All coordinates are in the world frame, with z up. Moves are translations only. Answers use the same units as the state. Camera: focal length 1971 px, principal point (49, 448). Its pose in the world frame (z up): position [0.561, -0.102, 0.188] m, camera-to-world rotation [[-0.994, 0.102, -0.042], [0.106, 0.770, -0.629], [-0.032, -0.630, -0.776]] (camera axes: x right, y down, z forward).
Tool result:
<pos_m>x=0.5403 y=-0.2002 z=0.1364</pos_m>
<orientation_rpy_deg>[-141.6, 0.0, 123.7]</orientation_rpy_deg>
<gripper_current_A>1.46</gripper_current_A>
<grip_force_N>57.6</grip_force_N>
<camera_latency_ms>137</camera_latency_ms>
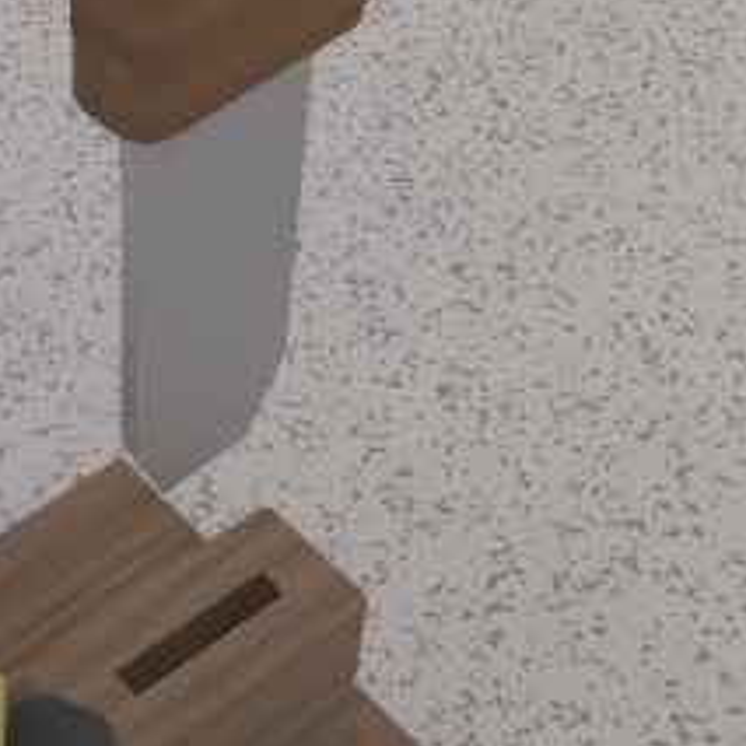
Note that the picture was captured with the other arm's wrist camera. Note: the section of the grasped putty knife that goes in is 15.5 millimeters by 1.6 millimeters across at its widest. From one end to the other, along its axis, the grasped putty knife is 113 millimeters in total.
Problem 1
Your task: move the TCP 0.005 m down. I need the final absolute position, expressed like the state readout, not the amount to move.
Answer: x=0.5403 y=-0.2002 z=0.1314
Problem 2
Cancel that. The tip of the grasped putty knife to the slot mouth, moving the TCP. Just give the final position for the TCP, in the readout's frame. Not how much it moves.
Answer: x=0.5401 y=-0.1985 z=0.1145
